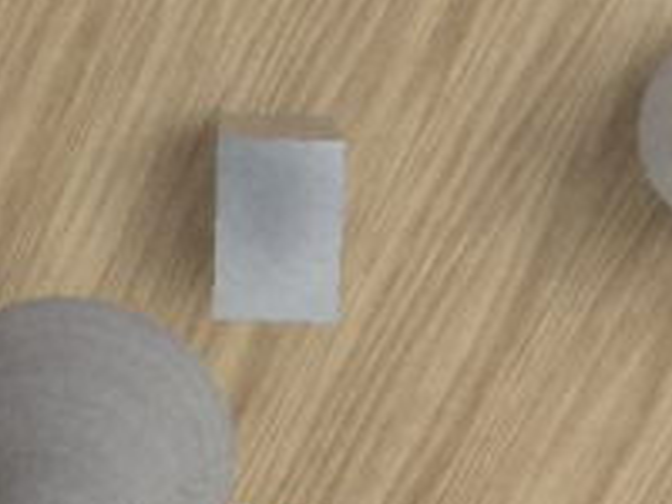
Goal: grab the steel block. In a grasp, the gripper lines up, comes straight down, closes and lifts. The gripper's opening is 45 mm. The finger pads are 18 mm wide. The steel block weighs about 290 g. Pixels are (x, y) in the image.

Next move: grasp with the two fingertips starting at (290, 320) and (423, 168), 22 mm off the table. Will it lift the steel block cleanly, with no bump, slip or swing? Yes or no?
No
